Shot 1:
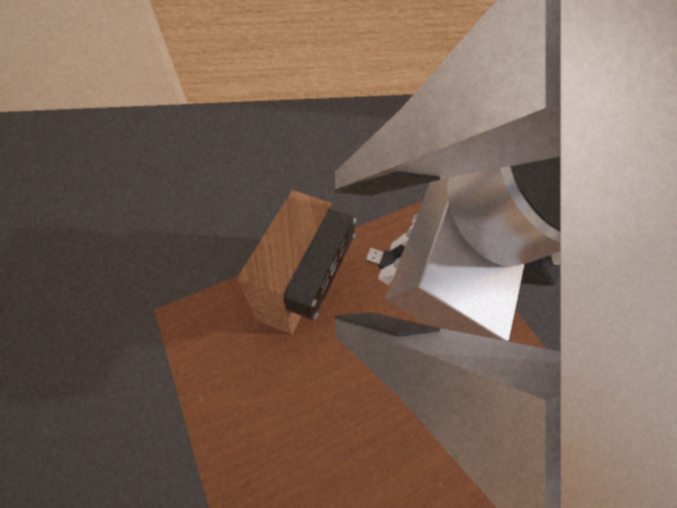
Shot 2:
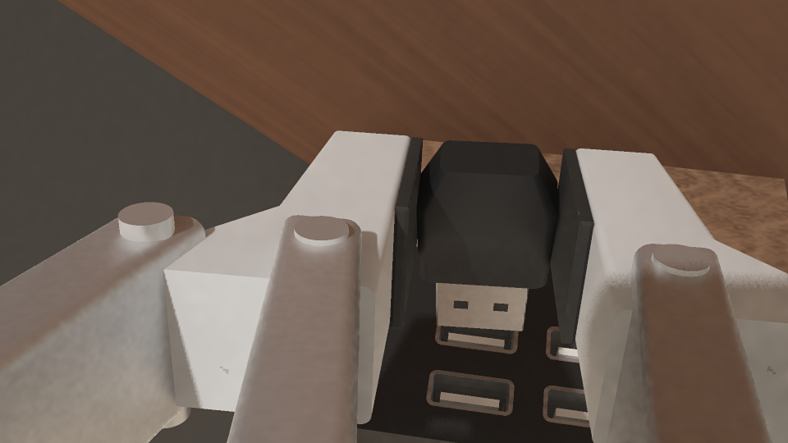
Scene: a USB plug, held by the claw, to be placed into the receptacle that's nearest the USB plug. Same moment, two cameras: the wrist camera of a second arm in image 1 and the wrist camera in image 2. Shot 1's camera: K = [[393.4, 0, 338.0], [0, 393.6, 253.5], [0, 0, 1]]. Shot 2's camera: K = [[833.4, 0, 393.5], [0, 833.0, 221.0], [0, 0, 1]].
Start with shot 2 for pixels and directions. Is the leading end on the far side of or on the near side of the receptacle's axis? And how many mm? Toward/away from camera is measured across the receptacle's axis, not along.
0.0 mm
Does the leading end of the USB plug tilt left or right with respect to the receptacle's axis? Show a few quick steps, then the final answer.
Leading end at (480, 315)
30 mm back along its center line: (489, 167)
If it were straight, that would be at (499, 175)
The difference has a component of 11.7 px left
At about 8.98 px/mm, that's 11.7 / 8.98 = 1.3 mm
Its back end leans asin(1.3 / 30) = 2° that way, so its leading end points right
=> right
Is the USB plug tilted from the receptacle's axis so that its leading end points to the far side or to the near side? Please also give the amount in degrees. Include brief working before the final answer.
If it were straight, the USB plug would be seen about 32° from end-on
It's seen about 34° from end-on
Its back end leans 34 - 32 = 2° to the far side, so its leading end points to the near side
=> near side, 2°
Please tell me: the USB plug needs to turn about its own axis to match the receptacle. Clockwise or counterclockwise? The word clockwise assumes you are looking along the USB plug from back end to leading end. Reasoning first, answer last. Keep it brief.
Across its leading end, its midline runs from (437, 312) to (523, 318)
Matched to the receptacle, that would run from (437, 311) to (523, 320)
So it's rolled about 3° counterclockwise
=> clockwise
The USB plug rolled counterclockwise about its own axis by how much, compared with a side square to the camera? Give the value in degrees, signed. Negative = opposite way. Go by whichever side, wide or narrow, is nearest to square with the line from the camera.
0
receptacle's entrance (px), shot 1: (342, 245)
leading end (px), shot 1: (368, 254)
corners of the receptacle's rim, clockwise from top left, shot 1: (345, 238), (344, 241), (339, 252), (339, 249)
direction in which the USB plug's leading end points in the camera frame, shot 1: [-0.94, -0.31, 0.15]
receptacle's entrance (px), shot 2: (470, 392)
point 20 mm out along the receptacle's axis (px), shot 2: (479, 330)
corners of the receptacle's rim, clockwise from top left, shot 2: (434, 373), (510, 383), (508, 412), (430, 401)
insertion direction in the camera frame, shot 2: [0.01, 0.61, 0.79]
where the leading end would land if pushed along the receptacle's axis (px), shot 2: (469, 392)
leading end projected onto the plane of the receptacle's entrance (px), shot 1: (342, 245)
